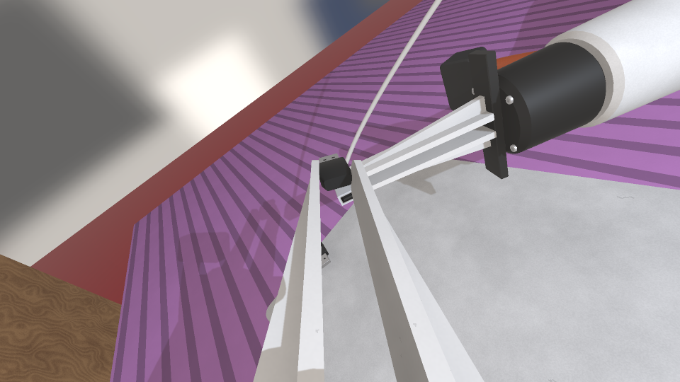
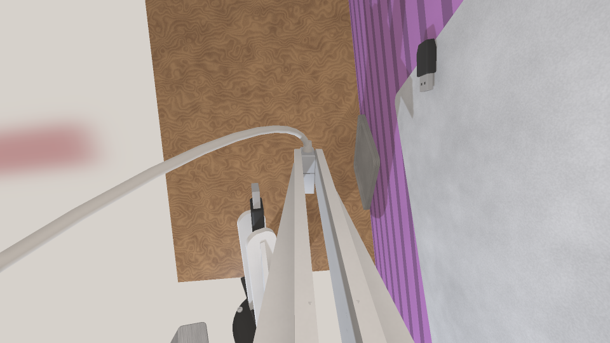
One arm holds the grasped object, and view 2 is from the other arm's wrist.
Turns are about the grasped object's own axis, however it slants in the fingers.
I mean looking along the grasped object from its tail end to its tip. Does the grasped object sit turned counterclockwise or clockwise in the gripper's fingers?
counterclockwise
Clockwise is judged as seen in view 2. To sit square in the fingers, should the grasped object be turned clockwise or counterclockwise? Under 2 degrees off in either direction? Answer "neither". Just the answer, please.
counterclockwise
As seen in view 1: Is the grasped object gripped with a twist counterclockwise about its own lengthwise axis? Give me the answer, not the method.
yes
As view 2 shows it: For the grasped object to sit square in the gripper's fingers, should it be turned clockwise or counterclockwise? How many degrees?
14.1 degrees counterclockwise
